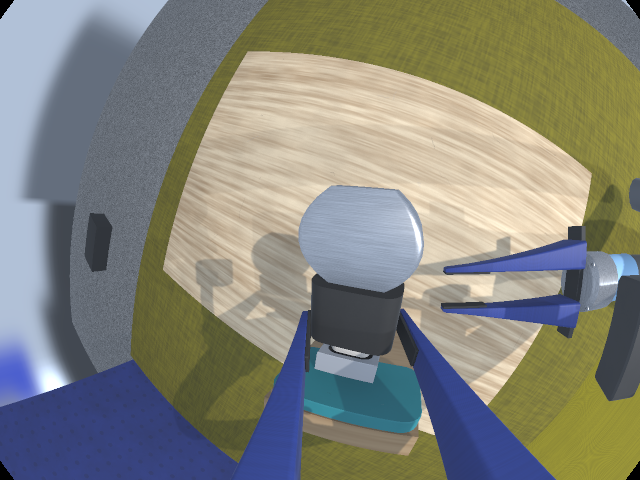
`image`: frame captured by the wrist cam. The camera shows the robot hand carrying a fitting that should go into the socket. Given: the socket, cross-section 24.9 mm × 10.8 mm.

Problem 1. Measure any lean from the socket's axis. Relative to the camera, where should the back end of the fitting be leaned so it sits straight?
Away from the camera
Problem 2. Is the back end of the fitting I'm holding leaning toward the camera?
Yes.
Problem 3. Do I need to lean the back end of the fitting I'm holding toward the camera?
No.
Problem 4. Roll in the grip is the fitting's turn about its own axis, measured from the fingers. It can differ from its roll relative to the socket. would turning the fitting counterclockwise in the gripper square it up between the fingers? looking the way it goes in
yes
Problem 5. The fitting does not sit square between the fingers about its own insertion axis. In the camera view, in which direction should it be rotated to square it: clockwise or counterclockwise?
Counterclockwise
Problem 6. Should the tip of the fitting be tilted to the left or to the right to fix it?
The tip should be tilted to the left.
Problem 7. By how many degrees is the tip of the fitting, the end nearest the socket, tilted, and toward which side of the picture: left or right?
3.2° to the right
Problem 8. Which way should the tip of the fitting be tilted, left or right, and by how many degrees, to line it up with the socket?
Left, 3.2 degrees
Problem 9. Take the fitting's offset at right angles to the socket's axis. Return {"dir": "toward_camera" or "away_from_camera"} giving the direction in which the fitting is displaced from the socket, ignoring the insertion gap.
{"dir": "toward_camera"}
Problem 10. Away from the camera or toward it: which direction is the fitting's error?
Toward the camera.
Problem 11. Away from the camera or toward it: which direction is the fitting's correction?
Away from the camera.
